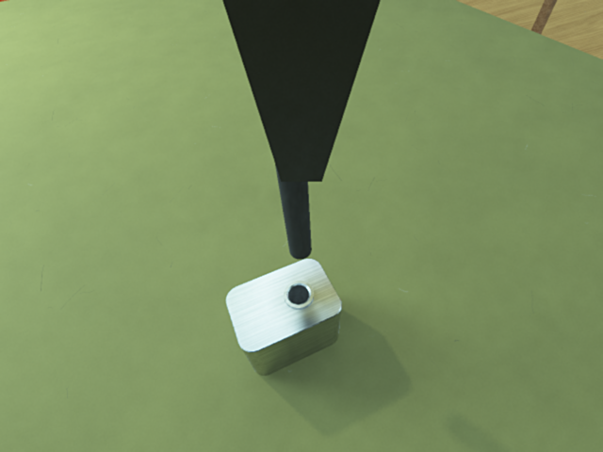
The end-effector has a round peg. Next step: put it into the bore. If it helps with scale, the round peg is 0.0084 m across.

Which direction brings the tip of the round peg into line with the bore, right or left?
Left

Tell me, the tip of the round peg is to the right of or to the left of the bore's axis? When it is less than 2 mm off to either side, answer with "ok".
Right

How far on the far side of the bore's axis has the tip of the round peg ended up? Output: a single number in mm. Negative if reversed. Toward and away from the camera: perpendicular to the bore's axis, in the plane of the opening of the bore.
2.2

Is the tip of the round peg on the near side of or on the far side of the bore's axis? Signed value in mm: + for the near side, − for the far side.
-2.2

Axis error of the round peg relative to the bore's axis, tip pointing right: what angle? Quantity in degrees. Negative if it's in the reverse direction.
0.5

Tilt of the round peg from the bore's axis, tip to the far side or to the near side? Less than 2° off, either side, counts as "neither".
Far side

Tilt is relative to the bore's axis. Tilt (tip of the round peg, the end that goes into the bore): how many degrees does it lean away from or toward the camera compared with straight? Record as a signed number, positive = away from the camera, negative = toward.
4.3°
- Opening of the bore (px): [298, 293]
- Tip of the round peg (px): [300, 249]
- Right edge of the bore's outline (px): [309, 292]
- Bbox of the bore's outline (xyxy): [287, 284, 309, 303]
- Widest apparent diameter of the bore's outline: 21 px
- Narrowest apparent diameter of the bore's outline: 19 px
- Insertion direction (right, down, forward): [0.05, 0.63, 0.78]
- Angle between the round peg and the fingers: 5.2°
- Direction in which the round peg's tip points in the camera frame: [0.05, 0.57, 0.82]

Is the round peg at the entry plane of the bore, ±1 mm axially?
No
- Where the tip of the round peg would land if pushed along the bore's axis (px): [304, 288]
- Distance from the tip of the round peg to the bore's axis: 3.5 mm
